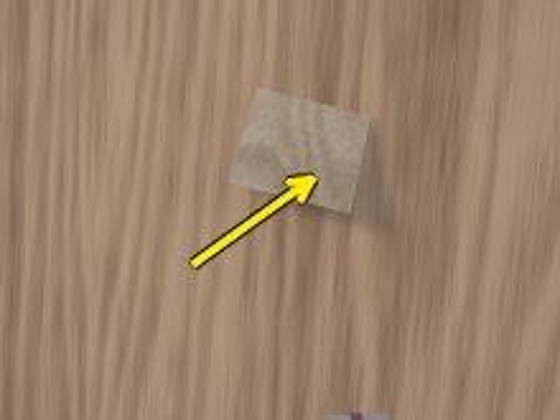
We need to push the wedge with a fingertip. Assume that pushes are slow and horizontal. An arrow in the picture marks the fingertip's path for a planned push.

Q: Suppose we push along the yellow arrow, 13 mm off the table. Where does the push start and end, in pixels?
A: From [195, 263] to [311, 179]

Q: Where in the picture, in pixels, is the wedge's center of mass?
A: [298, 161]

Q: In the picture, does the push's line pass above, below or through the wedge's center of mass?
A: Below it

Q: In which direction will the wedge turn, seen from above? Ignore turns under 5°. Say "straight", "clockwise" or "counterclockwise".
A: counterclockwise
